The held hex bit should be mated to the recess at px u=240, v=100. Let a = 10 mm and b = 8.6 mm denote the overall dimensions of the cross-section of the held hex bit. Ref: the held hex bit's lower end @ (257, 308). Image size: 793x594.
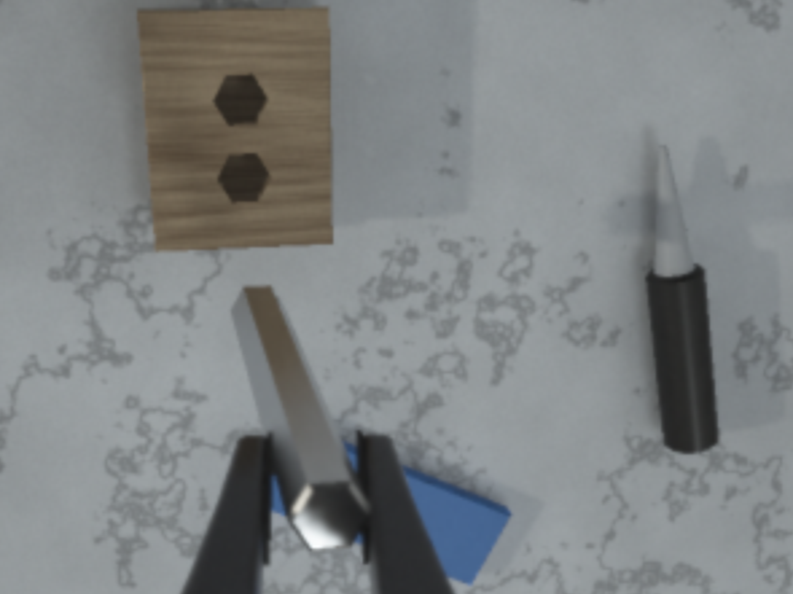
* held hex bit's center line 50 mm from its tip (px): (295, 417)
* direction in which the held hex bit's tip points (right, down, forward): [-0.17, -0.39, 0.90]

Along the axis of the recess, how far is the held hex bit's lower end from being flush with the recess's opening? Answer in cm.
Hard to tell when looking along the axis: probably 0.6 to 2.8 cm. A side view would settle it.
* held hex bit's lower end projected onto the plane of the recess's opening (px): (248, 275)
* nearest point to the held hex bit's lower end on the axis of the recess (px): (250, 111)

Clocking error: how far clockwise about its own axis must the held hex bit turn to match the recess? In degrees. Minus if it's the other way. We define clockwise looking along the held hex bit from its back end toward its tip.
0

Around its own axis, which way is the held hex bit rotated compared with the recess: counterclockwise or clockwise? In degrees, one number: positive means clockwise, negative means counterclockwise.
0

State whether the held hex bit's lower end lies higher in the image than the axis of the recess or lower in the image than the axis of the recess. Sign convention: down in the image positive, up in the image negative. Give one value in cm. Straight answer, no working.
3.5

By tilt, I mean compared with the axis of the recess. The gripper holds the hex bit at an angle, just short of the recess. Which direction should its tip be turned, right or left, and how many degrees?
Right, 2 degrees

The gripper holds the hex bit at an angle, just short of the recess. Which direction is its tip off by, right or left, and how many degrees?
Left, 2 degrees
